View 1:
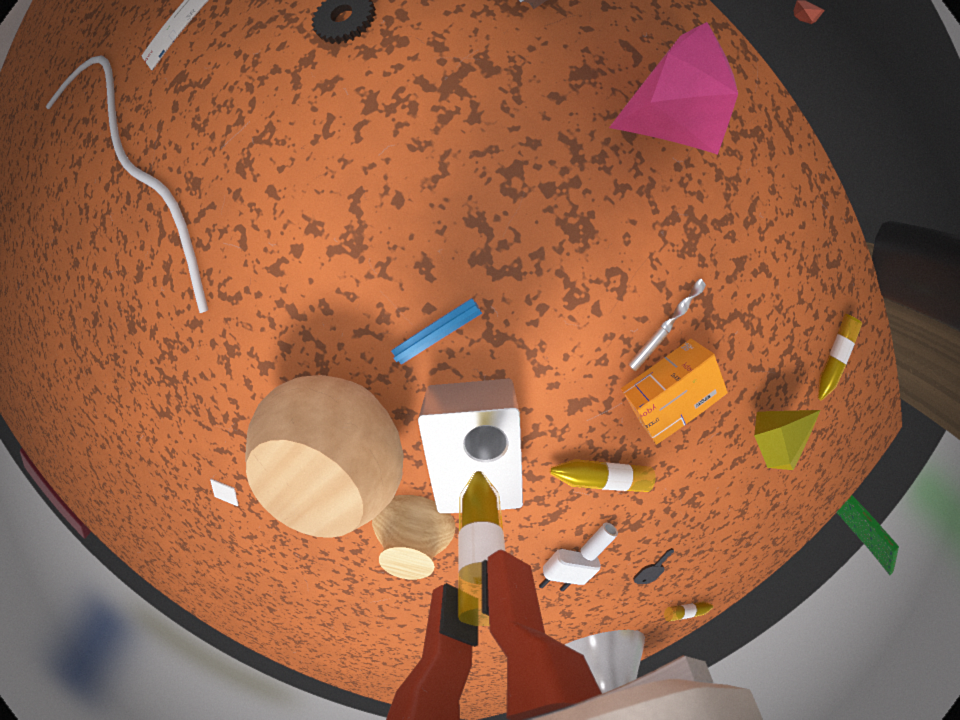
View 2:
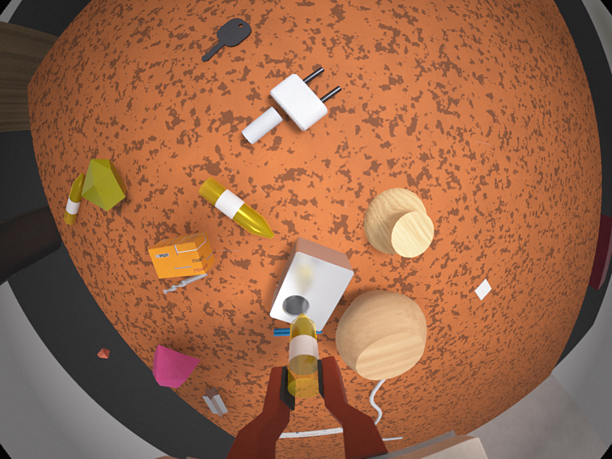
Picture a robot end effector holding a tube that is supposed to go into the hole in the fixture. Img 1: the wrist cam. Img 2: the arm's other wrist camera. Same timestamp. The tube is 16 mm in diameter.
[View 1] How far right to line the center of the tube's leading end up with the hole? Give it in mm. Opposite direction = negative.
3
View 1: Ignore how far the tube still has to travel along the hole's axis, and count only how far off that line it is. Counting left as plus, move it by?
-3 mm
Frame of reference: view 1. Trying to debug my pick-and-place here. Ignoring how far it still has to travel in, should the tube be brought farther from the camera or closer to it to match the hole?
Closer
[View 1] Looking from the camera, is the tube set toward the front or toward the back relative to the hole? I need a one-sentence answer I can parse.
It is set toward the back.
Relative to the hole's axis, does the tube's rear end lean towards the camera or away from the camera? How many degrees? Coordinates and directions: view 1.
Away, 6°
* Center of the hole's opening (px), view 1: (485, 444)
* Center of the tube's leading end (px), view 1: (478, 472)
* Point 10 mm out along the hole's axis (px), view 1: (486, 458)
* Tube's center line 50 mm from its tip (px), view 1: (483, 575)
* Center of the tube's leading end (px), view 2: (302, 315)
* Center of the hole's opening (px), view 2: (295, 306)
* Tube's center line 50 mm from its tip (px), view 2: (304, 366)
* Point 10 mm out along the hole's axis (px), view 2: (295, 314)
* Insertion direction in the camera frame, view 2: [-0.01, -0.30, 0.95]
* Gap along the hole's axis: 14 mm
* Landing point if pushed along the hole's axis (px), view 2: (302, 303)
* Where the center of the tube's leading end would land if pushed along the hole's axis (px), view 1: (478, 452)
